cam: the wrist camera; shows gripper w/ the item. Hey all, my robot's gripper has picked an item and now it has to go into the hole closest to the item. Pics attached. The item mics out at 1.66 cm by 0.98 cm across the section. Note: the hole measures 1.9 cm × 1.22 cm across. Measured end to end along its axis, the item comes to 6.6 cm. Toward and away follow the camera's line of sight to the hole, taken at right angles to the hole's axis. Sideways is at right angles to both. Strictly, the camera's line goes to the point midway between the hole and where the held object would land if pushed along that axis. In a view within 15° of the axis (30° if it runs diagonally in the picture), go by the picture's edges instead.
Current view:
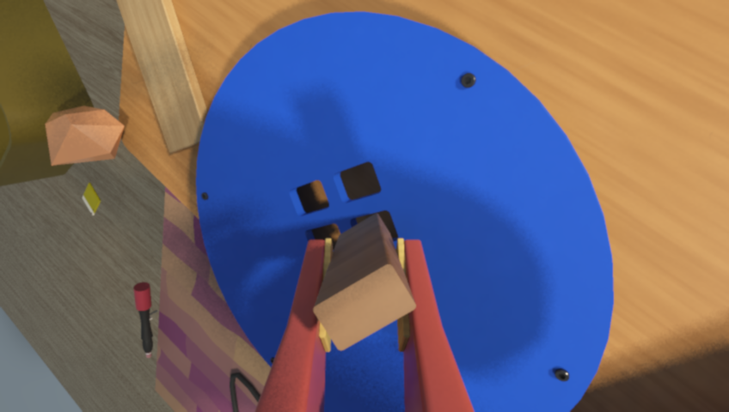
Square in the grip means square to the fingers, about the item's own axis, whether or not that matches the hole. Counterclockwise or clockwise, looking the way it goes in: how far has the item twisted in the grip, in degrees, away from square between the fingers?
counterclockwise, 31 degrees
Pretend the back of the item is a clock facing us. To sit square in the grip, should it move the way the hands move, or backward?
It should move the way the hands move, 31°.
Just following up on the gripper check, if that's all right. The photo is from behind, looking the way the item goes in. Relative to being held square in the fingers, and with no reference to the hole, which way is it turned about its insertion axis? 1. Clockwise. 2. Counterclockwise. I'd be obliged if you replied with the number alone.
2
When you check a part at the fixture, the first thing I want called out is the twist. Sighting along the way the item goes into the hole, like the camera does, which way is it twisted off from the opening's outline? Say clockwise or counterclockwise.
counterclockwise
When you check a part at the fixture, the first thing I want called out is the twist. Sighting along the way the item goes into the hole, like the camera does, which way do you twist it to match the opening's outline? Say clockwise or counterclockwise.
clockwise
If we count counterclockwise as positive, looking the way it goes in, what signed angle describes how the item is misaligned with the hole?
11°
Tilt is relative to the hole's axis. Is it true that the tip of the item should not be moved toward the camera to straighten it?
No
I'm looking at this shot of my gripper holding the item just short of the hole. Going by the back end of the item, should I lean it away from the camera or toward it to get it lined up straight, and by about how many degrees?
Away from the camera, 32°
